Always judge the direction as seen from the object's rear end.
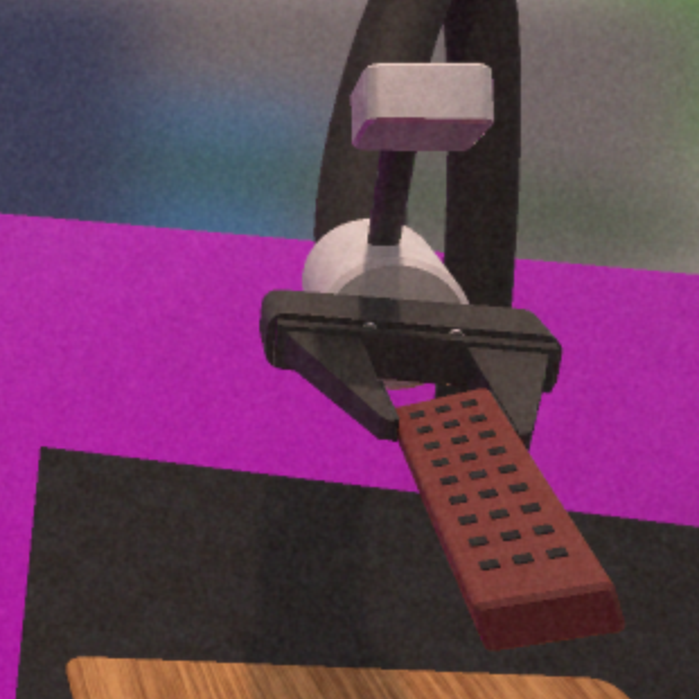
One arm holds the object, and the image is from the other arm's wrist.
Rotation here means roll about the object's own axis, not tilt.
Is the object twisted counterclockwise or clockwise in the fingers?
clockwise
